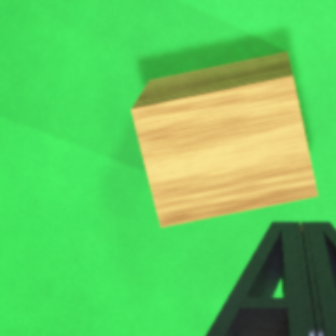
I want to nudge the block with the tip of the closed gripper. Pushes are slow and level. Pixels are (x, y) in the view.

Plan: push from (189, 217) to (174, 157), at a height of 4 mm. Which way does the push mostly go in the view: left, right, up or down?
up

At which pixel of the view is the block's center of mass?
(227, 134)

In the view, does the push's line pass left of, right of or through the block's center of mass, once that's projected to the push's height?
Left of it

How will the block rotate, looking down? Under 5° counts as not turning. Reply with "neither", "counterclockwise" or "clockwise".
clockwise
